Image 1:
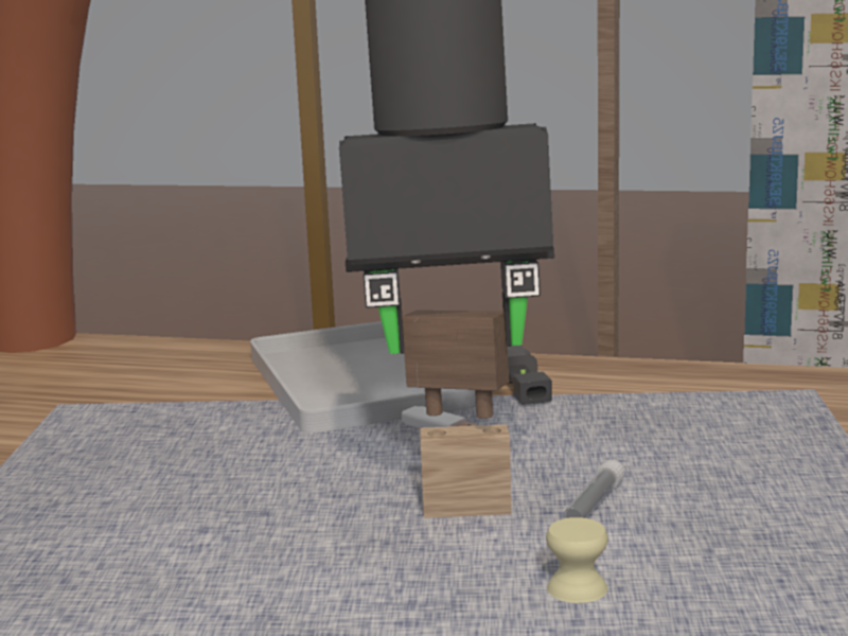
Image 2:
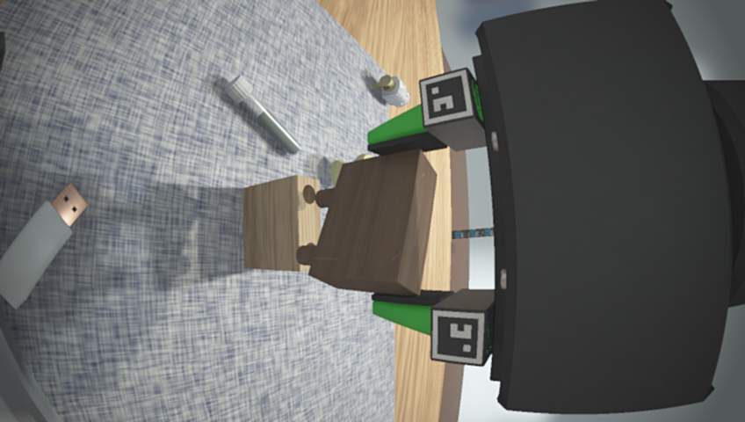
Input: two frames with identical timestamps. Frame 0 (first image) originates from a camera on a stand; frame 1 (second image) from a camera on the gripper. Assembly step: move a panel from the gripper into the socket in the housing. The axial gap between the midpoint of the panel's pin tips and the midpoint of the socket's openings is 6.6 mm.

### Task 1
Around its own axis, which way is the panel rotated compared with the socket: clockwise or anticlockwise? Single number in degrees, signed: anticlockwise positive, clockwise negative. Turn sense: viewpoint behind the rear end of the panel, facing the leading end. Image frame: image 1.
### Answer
-25.2

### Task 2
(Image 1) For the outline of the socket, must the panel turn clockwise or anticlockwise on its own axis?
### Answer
Anticlockwise

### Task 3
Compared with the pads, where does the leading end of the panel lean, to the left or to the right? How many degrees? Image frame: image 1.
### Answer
0.0°

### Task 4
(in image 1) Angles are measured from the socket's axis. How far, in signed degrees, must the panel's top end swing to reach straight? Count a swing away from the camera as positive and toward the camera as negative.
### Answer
-5.6°

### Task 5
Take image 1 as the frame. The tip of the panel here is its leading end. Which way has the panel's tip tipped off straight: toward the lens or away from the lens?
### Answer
Toward the lens, by 5.6°.

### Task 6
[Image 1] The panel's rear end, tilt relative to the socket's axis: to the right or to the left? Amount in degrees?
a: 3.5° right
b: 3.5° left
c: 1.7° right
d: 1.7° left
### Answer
d

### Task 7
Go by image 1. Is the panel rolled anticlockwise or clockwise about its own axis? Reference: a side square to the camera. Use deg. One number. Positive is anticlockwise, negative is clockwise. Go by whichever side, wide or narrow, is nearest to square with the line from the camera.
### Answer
-23.7

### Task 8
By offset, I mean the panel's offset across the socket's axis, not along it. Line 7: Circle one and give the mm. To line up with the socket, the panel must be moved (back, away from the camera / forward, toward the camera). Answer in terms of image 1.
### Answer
Forward, toward the camera, 6.4 mm

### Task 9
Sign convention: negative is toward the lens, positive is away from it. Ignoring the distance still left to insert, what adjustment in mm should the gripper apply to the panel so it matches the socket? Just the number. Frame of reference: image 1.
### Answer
-6.4

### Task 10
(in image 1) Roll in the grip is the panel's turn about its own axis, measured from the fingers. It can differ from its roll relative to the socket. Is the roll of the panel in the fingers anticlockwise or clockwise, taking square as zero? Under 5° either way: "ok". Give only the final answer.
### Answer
Clockwise

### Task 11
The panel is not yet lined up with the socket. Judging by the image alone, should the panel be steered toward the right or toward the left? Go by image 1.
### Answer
Toward the right
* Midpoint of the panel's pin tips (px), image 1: (459, 415)
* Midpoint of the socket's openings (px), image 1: (464, 431)
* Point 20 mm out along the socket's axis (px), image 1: (463, 394)
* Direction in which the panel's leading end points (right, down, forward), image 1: [0.07, 0.98, 0.19]
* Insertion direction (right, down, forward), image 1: [0.04, 0.96, 0.28]
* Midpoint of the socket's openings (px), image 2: (310, 223)
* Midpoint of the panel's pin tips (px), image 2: (311, 226)
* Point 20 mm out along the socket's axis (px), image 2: (344, 220)
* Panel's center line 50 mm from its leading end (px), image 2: (413, 219)
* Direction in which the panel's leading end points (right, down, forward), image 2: [-0.82, 0.08, 0.57]
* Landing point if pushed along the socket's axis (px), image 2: (301, 227)
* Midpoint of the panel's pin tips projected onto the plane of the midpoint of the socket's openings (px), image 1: (459, 427)

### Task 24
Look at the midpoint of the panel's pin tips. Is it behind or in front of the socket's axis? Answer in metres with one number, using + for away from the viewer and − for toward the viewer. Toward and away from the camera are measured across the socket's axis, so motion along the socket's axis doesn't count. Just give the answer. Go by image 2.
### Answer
-0.0066
